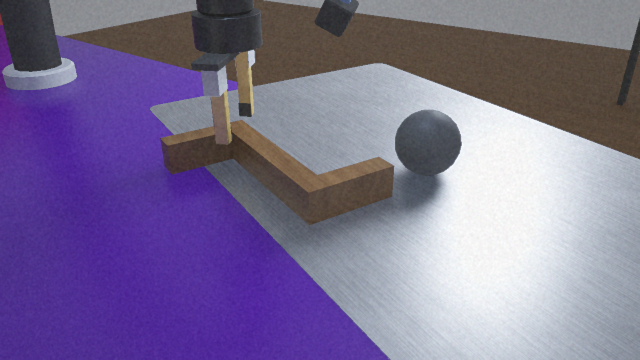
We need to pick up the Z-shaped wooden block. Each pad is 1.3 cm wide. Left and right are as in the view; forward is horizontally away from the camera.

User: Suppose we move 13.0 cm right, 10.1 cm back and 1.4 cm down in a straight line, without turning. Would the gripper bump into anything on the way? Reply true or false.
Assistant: true
